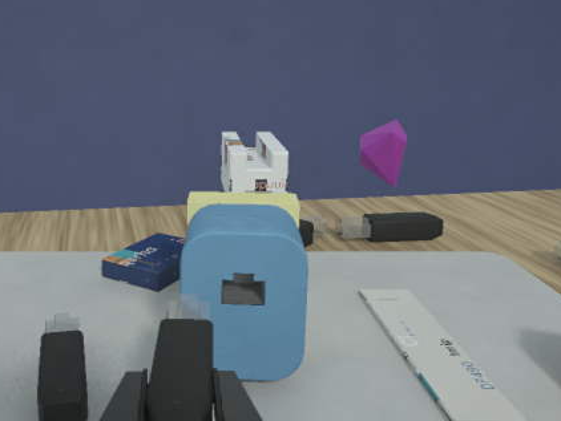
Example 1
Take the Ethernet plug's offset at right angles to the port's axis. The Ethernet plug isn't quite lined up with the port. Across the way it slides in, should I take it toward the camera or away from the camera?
toward
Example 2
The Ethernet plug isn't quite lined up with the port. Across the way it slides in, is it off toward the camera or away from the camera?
away
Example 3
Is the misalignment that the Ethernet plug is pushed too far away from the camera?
Yes
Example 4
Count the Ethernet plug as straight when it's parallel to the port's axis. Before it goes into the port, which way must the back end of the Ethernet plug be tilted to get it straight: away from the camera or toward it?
The back end must be tilted 2° toward the camera.
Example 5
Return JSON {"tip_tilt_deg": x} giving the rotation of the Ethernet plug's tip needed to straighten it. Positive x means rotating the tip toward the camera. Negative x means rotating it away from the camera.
{"tip_tilt_deg": -2}
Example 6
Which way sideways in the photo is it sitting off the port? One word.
left
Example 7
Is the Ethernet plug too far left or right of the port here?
left
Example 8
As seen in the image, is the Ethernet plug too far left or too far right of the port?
Too far left
